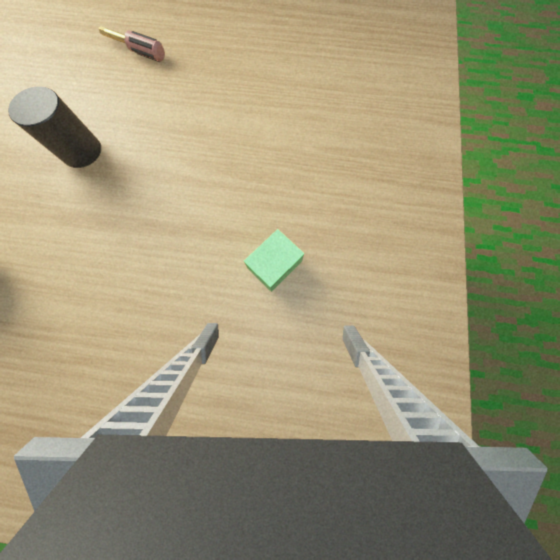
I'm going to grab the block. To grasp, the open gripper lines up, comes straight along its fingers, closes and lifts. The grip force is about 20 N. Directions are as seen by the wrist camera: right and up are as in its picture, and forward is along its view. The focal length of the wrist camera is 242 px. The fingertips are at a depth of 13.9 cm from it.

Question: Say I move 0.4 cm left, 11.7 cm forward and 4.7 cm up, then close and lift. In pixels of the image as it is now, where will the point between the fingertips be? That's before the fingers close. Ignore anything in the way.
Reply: (276, 263)

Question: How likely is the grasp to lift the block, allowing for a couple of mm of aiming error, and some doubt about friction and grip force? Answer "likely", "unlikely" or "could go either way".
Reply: likely

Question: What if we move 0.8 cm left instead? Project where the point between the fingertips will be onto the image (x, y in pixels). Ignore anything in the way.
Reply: (266, 331)

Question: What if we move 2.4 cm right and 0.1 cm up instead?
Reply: (322, 329)
